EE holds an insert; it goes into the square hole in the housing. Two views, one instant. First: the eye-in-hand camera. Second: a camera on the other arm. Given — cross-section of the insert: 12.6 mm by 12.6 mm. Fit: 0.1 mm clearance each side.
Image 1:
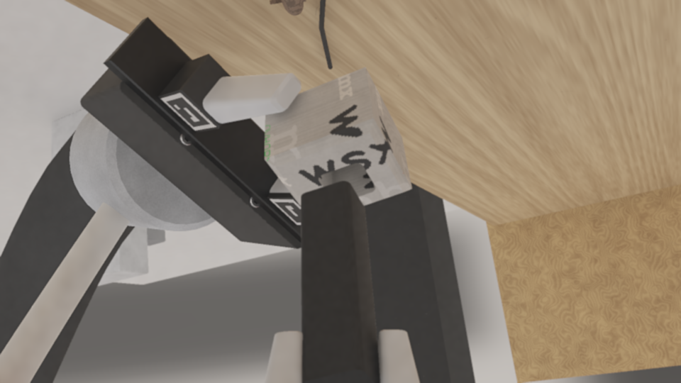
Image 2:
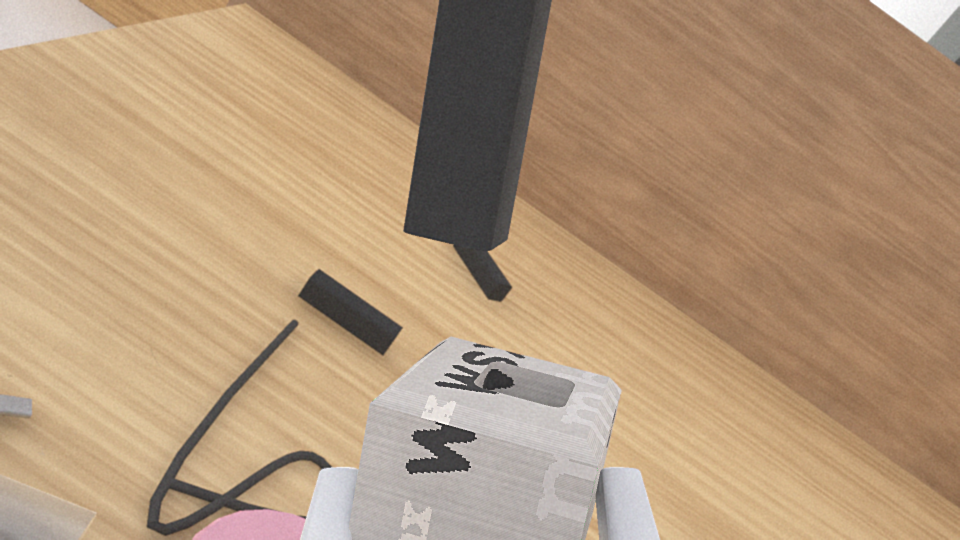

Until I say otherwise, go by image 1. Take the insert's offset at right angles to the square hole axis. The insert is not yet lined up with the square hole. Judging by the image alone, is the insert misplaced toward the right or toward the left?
Toward the left

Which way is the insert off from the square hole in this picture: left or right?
left

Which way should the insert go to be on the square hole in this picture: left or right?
right

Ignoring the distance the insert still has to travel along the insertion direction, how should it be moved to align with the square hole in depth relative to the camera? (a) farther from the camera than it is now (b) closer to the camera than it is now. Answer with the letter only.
a

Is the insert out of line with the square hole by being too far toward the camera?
Yes

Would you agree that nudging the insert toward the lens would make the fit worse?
Yes

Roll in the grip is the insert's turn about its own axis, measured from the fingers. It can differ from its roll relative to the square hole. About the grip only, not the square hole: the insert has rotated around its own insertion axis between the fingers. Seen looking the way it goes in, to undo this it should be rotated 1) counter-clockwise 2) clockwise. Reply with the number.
2
